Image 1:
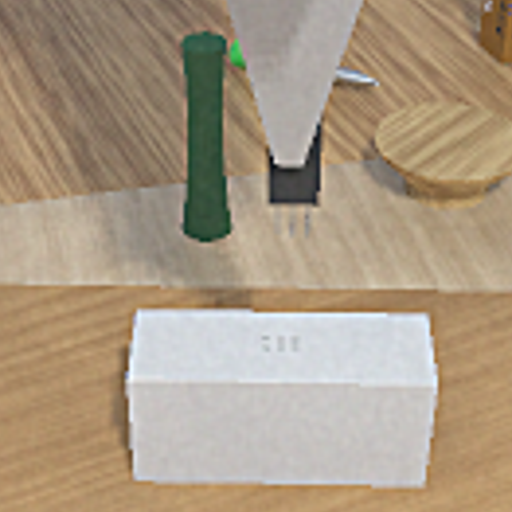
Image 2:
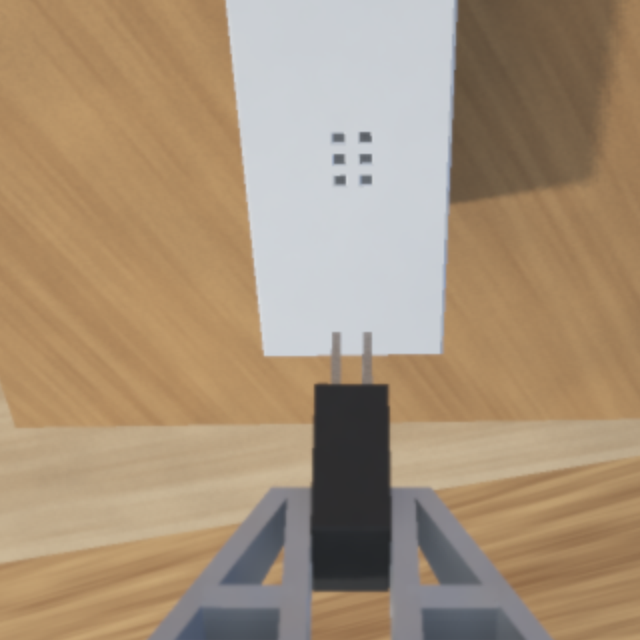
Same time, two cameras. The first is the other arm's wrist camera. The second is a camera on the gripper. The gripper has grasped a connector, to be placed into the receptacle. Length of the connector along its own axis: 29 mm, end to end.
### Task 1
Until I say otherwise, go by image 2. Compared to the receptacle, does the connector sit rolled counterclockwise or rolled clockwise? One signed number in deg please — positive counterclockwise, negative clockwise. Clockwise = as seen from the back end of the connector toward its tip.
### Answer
-2

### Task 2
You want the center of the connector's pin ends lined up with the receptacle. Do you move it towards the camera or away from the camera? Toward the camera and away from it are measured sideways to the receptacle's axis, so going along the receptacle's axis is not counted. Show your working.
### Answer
Image 2: tip at (351, 356), receptacle at (352, 159)
Image 1: tip at (292, 230), receptacle at (280, 343)
Let g be the gap along the axis, d the offset away from image 2's camera, and s the offset to the right in image 2
s ≈ 0.0 mm
In image 2 it looks 22.4 mm out along the axis: 0.61 g + 0.79 d = 22.4
In image 1 it looks 1.9 mm across the axis (right is positive): 1.0 d + 0.01 s = 1.9
Solving: g = 34.3 mm, d = 1.9 mm
=> Towards

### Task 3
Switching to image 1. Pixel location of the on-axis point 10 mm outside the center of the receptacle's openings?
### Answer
(281, 311)

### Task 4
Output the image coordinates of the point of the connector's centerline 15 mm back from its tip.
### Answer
(294, 174)

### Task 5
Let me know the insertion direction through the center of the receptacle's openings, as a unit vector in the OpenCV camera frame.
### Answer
[0.00, 0.76, 0.65]

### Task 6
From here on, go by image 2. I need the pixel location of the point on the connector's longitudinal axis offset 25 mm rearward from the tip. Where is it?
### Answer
(351, 533)

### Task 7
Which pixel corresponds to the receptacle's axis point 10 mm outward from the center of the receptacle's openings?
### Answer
(352, 209)

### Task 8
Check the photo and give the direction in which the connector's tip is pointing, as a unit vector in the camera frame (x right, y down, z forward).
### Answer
[-0.01, -0.74, 0.67]

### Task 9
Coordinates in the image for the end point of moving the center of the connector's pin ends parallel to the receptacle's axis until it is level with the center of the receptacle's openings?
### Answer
(352, 171)

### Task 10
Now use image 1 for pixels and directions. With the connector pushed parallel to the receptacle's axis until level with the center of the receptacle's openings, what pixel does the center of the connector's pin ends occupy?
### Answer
(288, 343)
